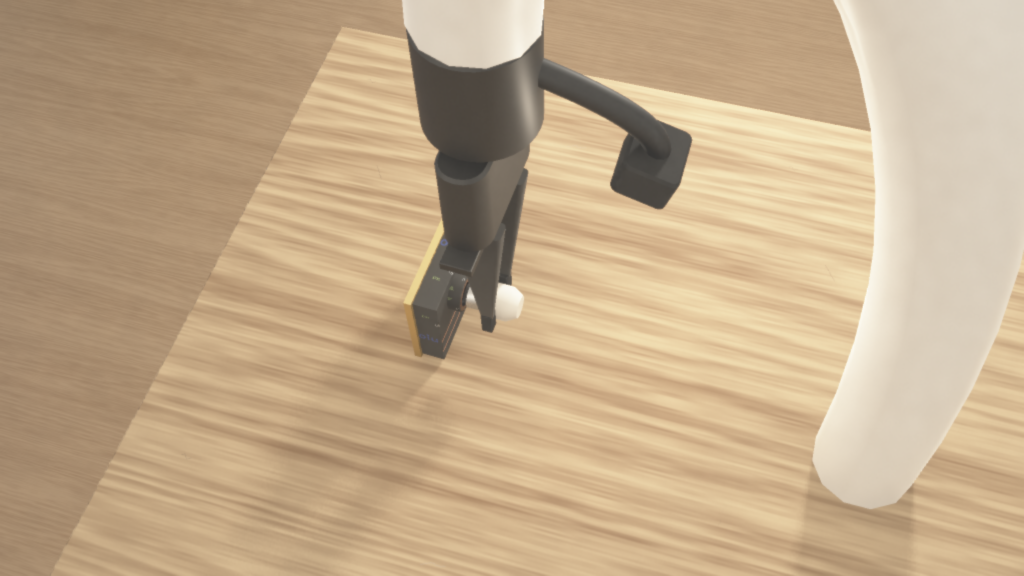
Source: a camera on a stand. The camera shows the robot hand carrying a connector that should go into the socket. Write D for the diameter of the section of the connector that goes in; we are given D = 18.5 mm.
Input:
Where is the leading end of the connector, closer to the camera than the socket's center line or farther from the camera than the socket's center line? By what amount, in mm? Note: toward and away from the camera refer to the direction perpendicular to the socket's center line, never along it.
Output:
Unclear from this view: probably between 5.0 mm closer and 8.0 mm farther. I'd look again from closer, or from another side.

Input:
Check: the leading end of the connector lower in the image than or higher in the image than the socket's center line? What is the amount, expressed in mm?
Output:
0.0 mm

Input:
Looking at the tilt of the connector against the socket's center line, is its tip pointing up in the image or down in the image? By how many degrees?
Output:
0.0°
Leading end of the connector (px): (467, 292)
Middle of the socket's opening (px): (466, 292)
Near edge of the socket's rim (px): (463, 291)
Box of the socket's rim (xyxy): [461, 278, 471, 306]
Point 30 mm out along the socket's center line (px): (510, 304)
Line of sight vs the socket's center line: 76.5°
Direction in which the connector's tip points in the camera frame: [-0.95, -0.26, 0.19]
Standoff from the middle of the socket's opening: 0.1 mm
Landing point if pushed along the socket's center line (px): (466, 292)
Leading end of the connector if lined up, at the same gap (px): (467, 292)
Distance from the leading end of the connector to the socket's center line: 0.1 mm
